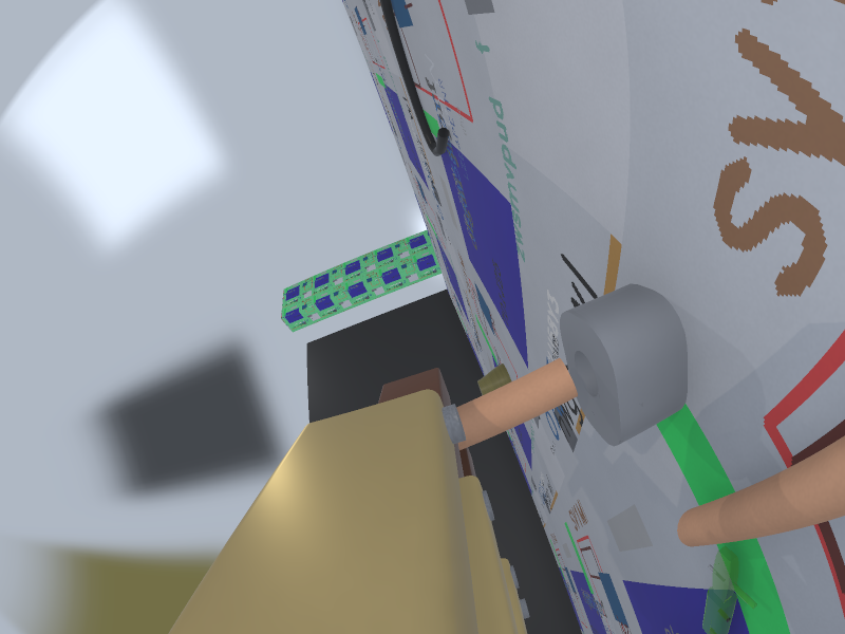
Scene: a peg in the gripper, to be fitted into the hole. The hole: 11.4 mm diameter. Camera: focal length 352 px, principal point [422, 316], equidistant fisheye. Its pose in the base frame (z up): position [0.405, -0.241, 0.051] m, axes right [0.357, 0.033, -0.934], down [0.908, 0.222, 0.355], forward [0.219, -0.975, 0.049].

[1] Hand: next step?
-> Swing the peg's tail end 3° toward the top of the picture and 10° nearer to the camera, pivoting on its leading end. Shift the peg 1 mm toward the bottom of the picture and 1 mm nearer to the camera. Then guide it straight in.
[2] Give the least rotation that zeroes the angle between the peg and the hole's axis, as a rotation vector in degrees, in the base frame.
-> [-7, -8, 0]
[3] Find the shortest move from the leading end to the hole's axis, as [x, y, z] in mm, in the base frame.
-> [0.2, 1.5, 0.0]
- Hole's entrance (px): [586, 373]
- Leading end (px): [568, 377]
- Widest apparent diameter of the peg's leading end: 42 px
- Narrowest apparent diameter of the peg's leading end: 4 px
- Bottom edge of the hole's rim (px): [595, 396]
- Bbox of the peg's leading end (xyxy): [559, 357, 577, 396]
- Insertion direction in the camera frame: [0.93, -0.36, -0.05]
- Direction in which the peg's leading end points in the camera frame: [0.87, -0.45, -0.20]
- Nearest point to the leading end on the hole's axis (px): [571, 380]
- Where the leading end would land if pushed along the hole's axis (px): [582, 370]
